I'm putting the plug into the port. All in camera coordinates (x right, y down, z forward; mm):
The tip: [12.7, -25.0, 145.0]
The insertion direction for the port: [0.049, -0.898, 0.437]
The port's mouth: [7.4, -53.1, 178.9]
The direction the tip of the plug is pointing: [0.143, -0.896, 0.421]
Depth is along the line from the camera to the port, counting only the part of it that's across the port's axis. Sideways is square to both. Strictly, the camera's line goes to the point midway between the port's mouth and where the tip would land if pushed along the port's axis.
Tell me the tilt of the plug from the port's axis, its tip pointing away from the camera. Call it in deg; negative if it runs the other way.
-0.6

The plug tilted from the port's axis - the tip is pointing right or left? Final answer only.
right

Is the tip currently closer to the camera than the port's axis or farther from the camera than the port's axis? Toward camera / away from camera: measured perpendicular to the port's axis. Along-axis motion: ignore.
closer

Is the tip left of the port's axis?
no
